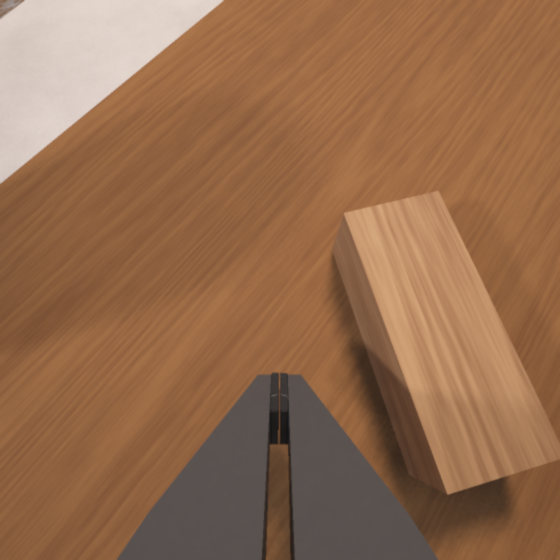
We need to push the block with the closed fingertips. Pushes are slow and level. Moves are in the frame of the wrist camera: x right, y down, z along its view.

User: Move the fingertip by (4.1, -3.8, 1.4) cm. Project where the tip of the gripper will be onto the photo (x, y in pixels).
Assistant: (405, 259)

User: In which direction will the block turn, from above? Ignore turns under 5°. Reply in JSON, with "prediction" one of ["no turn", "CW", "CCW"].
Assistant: {"prediction": "CW"}

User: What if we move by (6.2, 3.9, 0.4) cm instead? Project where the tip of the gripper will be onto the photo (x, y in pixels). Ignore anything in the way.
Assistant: (485, 513)

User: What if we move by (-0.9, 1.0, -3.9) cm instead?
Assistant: (226, 511)

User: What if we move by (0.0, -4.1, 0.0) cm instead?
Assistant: (279, 244)
